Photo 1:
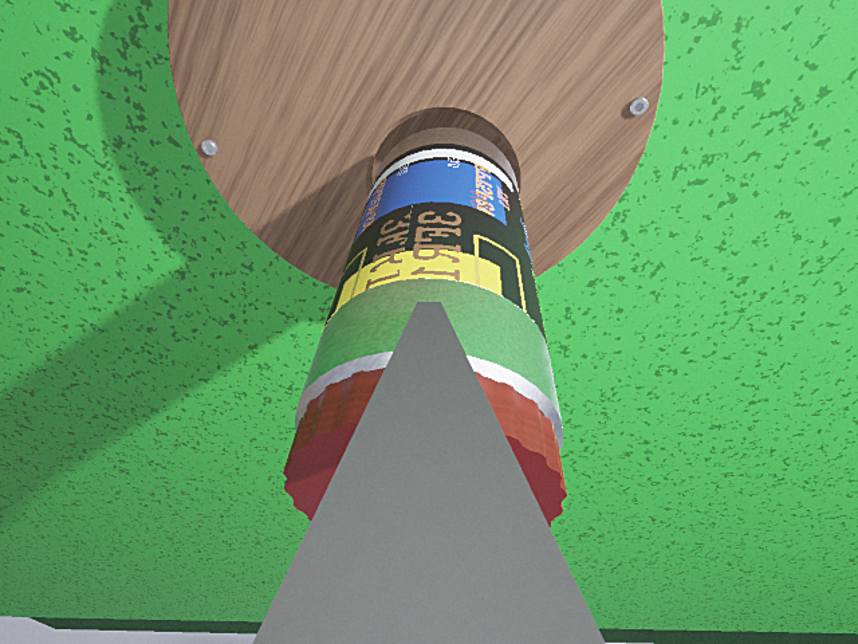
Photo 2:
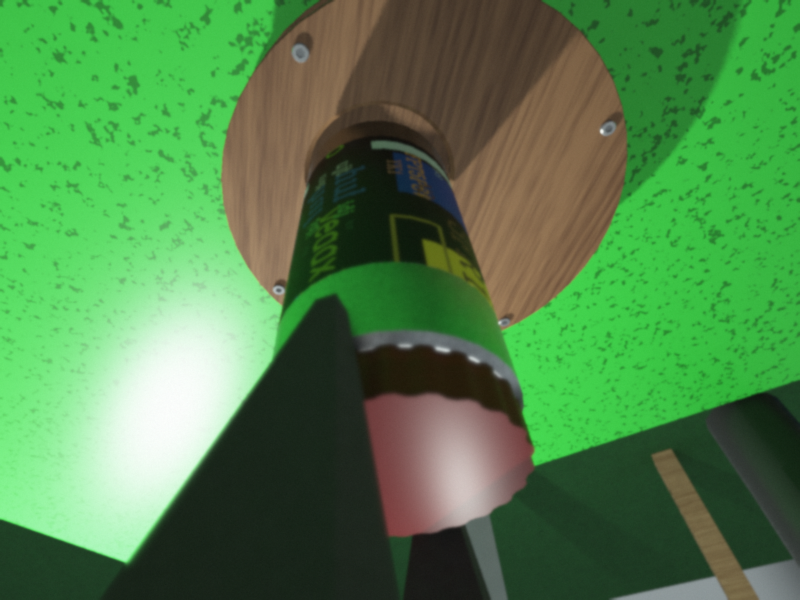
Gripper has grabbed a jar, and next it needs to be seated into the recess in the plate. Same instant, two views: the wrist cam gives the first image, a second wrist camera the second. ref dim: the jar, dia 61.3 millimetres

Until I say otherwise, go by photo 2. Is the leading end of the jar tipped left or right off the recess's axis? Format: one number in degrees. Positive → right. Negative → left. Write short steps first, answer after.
Leading end at (377, 190)
50 mm back along its center line: (382, 253)
If it were straight, that would be at (381, 253)
The difference has a component of 0.4 px right
At about 2.8 px/mm, that's 0.4 / 2.8 = 0.1 mm
Its rear end leans asin(0.1 / 50) = 0° that way
Final answer: 0
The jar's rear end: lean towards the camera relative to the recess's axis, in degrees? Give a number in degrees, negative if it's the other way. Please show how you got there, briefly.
If it were straight, the jar would be seen about 26° from end-on
It's seen about 26° from end-on
Its rear end leans 26 - 26 = 0°
Final answer: 0
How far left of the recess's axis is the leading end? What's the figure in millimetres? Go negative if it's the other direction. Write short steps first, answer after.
Leading end at (377, 190), recess at (380, 179)
Gap along the axis ≈ 9.5 mm
Pushed straight in, it lands at (377, 180)
Its miss has a component of 3.0 px left
Scale that way ≈ 2.18 px/mm
Offset = 3.0 / 2.18 = 1.4 mm
Final answer: 1.4
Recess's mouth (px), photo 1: (442, 188)
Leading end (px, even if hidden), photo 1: (445, 199)
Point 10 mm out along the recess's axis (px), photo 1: (441, 199)
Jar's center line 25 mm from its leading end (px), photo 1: (442, 229)
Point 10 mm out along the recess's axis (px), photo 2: (381, 189)
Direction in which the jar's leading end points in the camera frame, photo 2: [-0.06, -0.65, 0.76]
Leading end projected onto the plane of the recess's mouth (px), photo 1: (445, 189)
